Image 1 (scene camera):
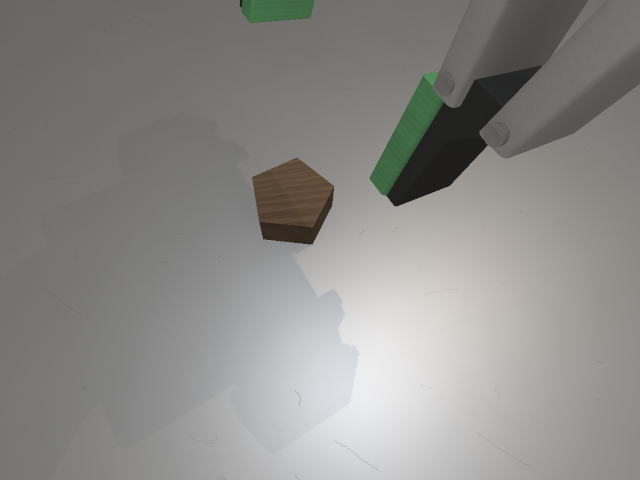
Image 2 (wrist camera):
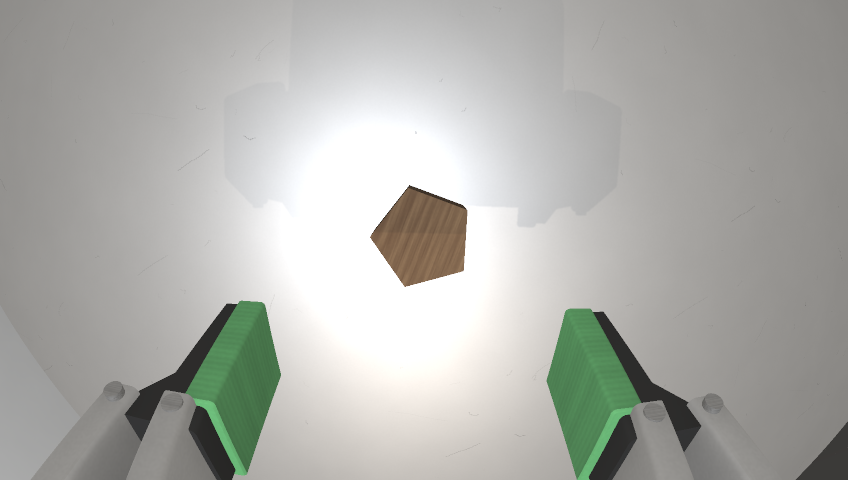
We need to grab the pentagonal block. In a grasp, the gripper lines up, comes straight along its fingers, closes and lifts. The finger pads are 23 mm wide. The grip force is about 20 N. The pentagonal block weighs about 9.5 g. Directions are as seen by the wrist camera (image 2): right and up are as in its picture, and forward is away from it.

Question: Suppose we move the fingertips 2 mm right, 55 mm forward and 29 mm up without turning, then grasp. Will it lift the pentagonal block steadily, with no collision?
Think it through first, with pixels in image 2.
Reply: Open fingertips: (327, 233) and (519, 237)
Their height above the table: 12 mm
Way in: clear.
The fingers overlap it by 9 mm from their tips.
Width at the pads: 35 mm
Once gripped, the pads press on it head-on.
Weight: about 9.5 g
Center of mass: (422, 235)
The pads can hold that.
Answer: Yes.
